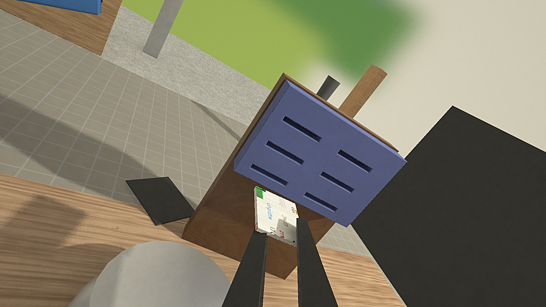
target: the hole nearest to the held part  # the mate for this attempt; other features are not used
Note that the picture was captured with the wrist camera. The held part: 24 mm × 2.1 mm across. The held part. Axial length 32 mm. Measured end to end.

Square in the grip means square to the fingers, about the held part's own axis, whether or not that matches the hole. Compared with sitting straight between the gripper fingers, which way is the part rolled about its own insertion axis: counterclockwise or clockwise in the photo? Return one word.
clockwise
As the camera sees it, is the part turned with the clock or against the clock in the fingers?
with
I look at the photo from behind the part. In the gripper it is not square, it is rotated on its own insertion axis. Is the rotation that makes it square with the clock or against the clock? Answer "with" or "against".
against
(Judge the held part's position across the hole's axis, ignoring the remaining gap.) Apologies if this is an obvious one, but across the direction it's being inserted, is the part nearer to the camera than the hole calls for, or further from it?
further
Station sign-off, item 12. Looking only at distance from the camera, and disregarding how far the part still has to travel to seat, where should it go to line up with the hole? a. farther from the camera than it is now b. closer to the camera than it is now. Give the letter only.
b
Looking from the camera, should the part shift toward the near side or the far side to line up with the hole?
Near side
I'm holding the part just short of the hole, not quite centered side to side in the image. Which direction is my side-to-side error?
Rightward.
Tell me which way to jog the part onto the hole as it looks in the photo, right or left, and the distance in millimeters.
Left, 1.5 millimeters
